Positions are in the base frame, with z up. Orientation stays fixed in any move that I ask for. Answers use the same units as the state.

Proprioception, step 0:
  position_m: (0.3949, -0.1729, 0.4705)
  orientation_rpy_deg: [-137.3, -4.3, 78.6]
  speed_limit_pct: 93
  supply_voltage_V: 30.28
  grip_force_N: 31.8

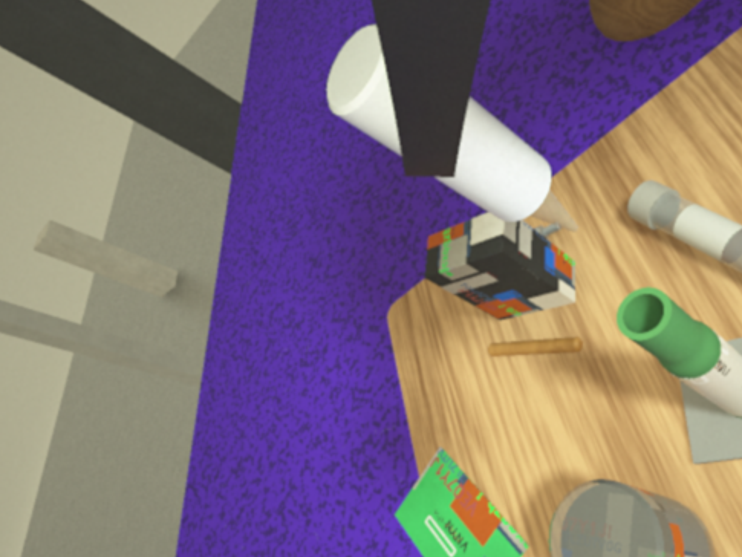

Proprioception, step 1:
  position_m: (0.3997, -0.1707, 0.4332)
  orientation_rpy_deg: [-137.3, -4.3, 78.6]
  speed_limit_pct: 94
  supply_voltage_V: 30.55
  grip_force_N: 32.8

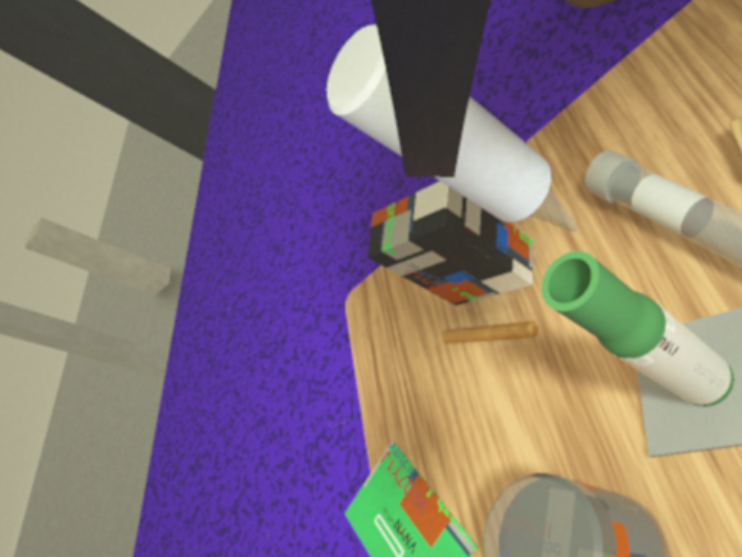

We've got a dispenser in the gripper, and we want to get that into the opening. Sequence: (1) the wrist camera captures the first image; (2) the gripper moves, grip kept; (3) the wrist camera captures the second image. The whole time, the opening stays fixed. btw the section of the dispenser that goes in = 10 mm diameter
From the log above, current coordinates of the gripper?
(0.3997, -0.1707, 0.4332)
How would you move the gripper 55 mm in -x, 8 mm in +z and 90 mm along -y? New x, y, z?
(0.3447, -0.2607, 0.4412)
